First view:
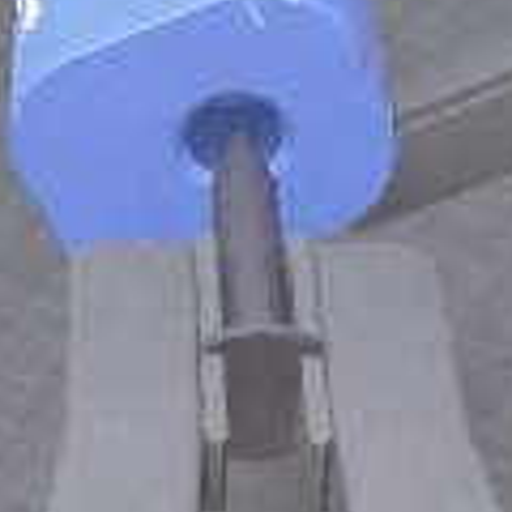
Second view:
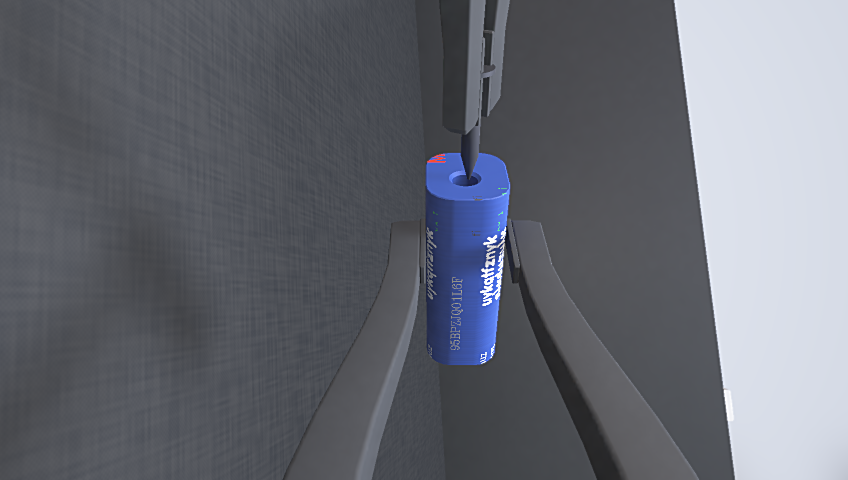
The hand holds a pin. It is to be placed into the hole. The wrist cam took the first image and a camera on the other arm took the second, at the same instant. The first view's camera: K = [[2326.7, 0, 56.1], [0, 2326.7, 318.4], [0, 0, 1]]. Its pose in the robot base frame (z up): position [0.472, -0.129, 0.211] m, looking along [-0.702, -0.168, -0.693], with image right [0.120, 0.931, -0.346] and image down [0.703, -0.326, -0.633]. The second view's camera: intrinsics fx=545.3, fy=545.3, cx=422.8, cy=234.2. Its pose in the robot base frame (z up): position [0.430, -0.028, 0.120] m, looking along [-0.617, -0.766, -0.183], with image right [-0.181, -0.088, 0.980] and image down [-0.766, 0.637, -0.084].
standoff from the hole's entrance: 0.2 mm
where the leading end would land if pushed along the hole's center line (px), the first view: (239, 130)
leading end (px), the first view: (239, 131)
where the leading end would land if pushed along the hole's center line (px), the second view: (468, 179)
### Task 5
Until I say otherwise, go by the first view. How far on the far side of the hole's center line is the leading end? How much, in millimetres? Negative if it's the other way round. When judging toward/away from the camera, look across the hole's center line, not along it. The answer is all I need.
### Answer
-0.9
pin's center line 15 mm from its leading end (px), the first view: (249, 266)
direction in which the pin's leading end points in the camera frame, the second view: [0.01, 0.82, 0.57]
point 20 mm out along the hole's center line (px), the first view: (248, 327)
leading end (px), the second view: (468, 179)
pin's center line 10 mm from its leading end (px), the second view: (470, 141)
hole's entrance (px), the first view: (234, 142)
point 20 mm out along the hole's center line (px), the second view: (468, 100)
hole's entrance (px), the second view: (465, 178)
